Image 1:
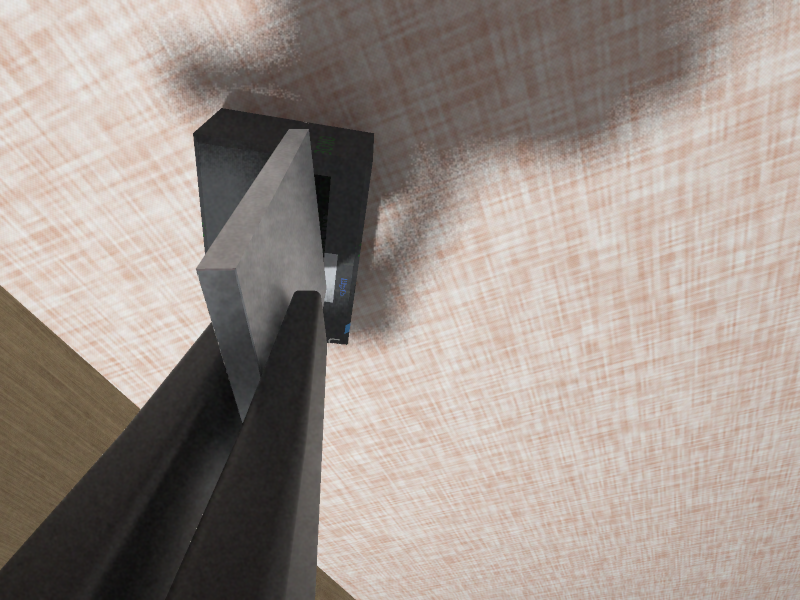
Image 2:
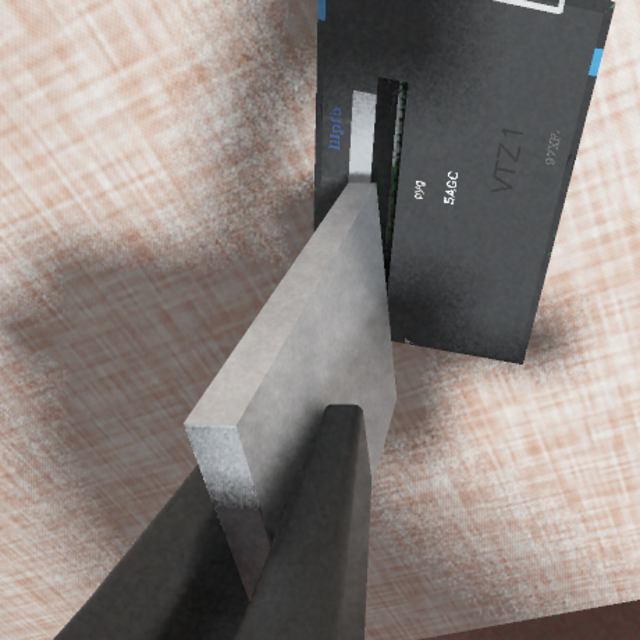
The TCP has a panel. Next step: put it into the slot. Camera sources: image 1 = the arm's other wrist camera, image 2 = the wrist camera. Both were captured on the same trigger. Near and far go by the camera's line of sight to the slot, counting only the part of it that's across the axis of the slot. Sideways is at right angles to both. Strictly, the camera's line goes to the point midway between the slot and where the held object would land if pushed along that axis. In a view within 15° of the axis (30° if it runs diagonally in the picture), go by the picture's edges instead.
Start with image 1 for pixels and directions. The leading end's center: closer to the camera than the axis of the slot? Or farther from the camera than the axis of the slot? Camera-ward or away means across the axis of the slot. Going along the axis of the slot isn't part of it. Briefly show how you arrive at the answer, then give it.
Image 1: leading end at (309, 216), slot at (316, 247)
Image 2: leading end at (375, 302), slot at (381, 213)
Let g be the gap along the axis, d the offset away from image 1's camera, and s the offset to the right in image 1
s ≈ -4.5 mm
In image 1 it looks -8.8 mm out along the axis: 0.52 g + 0.86 d + 0.02 s = -8.8
In image 2 it looks 17.3 mm out along the axis: 0.36 g - 0.91 d + 0.22 s = 17.3
Solving: g = 10.0 mm, d = -16.2 mm
Answer: Closer
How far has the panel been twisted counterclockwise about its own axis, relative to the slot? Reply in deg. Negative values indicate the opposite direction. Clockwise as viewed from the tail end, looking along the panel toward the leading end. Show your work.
Across its leading end, its midline runs from (300, 216) to (318, 216)
Matched to the slot, that would run from (300, 215) to (318, 218)
So it's rolled about 10° counterclockwise
Answer: +10
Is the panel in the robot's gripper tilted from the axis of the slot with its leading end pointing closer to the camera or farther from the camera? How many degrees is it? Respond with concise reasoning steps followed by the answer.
If it were straight, the panel would be seen about 28° from end-on
It's seen about 26° from end-on
Its tail end leans 28 - 26 = 2° closer to the camera, so its leading end points farther from the camera
Answer: Farther, 2°
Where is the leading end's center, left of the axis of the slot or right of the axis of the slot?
Left
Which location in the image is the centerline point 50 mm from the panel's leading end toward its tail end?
(280, 311)
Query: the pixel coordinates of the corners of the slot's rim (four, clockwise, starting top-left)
(311, 173), (330, 176), (320, 307), (304, 306)
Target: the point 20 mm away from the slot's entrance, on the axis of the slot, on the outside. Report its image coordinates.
(308, 279)
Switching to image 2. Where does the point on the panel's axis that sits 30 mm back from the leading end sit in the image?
(345, 379)
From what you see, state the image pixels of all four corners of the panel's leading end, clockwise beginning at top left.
(348, 182), (376, 182), (396, 397), (375, 397)
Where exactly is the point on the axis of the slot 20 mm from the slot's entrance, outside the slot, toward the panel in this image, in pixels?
(363, 246)
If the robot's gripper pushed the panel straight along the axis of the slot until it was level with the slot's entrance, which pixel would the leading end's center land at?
(383, 284)
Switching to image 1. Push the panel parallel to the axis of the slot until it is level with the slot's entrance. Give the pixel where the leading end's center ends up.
(313, 203)
